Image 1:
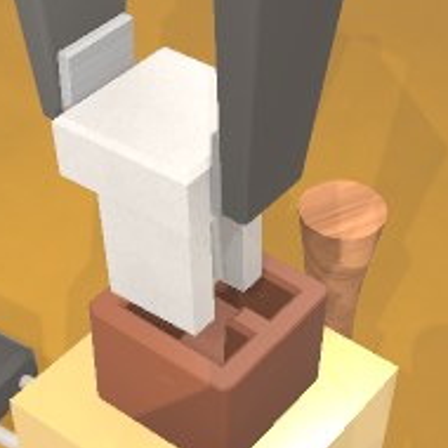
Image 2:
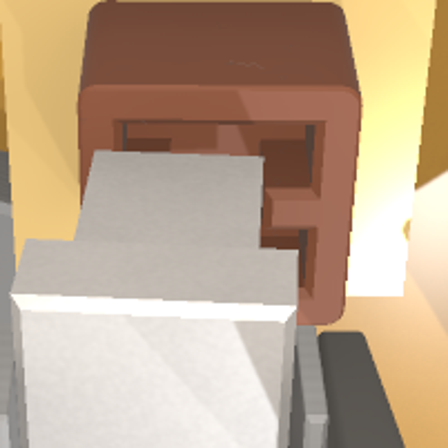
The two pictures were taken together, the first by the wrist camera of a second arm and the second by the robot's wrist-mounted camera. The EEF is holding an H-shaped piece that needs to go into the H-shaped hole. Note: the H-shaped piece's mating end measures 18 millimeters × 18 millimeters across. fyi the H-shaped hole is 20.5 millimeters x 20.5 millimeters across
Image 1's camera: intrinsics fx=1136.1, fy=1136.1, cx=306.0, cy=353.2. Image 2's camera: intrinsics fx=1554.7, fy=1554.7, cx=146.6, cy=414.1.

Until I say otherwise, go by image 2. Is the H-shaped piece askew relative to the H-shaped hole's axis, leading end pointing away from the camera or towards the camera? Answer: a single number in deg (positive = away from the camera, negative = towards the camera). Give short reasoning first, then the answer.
Leading end at [178, 224]
30 mm back along its center line: [157, 384]
If it were straight, that would be at [177, 385]
The difference has a component of 1.0 px towards the camera
At about 8.51 px/mm, that's 1.0 / 8.51 = 0.1 mm
Its rear end leans asin(0.1 / 30) = 0° that way
Final answer: 0
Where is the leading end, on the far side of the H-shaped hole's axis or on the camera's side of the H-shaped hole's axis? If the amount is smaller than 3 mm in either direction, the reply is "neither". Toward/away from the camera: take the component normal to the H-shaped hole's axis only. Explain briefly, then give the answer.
Image 2: leading end at [178, 224], H-shaped hole at [216, 213]
Image 1: leading end at [187, 286], H-shaped hole at [210, 296]
Let g be the gap along the axis, d the offset away from image 2's camera, and s the offset to the right in image 2
s ≈ -4.2 mm
In image 2 it looks 1.0 mm out along the axis: 0.5 g + 0.87 d + 0.02 s = 1.0
In image 1 it looks 1.8 mm out along the axis: 0.7 g - 0.58 d - 0.42 s = 1.8
Solving: g = 0.7 mm, d = 0.8 mm
Final answer: neither
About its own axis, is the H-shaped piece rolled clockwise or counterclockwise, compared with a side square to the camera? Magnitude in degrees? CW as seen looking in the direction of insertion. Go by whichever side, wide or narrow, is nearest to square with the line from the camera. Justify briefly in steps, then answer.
Across its leading end, its midline runs from [103, 221] to [254, 227]
Square to the camera, that would run from [103, 214] to [253, 234]
So it's rolled about 6° counterclockwise
Final answer: counterclockwise, 6°
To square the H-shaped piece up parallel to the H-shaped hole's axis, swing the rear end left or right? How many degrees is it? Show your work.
Leading end at [178, 224]
30 mm back along its center line: [157, 384]
If it were straight, that would be at [177, 385]
The difference has a component of 20.2 px left
At about 10.55 px/mm, that's 20.2 / 10.55 = 1.9 mm
Its rear end leans asin(1.9 / 30) = 4° that way, so its leading end points right
Final answer: right, 4°
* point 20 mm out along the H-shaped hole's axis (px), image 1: [211, 206]
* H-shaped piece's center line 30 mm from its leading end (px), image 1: [176, 138]
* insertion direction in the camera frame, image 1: [-0.07, 0.66, 0.74]
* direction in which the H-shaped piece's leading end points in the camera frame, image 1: [-0.02, 0.69, 0.72]
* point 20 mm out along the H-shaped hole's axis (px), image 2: [219, 314]
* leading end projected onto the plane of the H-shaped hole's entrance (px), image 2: [178, 220]
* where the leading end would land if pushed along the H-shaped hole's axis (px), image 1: [187, 289]
